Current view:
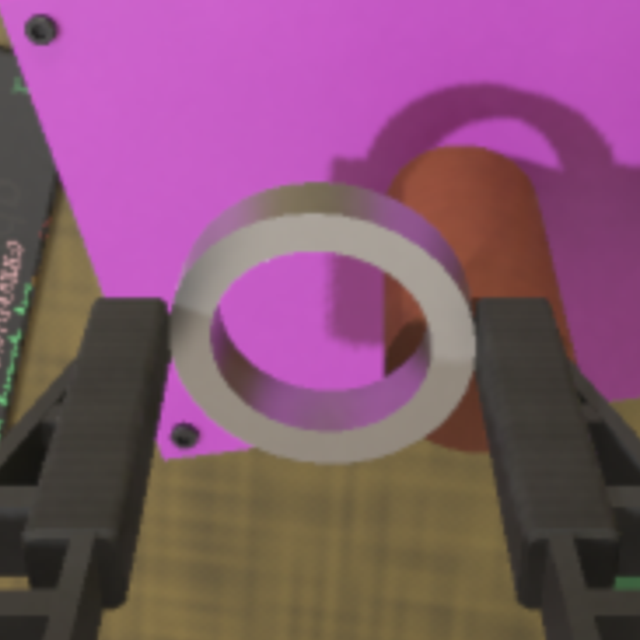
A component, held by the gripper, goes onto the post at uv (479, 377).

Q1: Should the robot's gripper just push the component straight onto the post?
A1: Not yet. Move the component 18 mm to the right and 11 mm further from the camera. Then guide it straight on.
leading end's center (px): [323, 306]
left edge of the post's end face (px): [382, 375]
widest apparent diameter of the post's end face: 196 px
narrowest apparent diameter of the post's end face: 154 px
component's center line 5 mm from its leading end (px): [320, 339]
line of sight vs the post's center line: 44 degrees
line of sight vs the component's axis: 41 degrees
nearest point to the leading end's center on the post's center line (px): [481, 390]
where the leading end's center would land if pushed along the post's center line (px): [324, 295]
